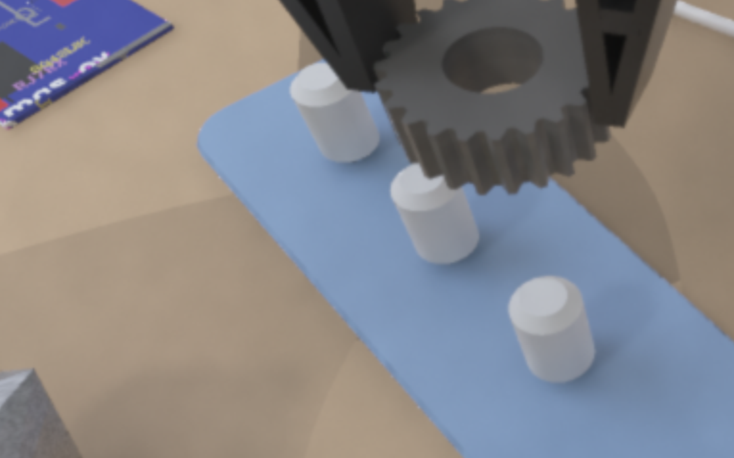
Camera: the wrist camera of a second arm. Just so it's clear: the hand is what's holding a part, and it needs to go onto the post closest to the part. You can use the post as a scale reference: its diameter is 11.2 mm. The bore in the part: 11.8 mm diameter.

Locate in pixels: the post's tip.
(543, 297)
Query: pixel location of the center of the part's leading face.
(508, 115)
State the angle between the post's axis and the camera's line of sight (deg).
39°
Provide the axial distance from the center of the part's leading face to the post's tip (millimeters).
31 mm
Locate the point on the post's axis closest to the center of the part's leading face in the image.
(496, 142)
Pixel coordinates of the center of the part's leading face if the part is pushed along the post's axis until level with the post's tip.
(552, 272)
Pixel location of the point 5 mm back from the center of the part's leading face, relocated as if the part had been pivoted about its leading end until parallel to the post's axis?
(499, 83)
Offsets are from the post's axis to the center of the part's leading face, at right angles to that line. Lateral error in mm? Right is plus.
2 mm
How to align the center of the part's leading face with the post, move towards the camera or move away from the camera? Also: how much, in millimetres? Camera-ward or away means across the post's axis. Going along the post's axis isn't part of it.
towards, 4 mm
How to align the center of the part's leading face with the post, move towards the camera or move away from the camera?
towards
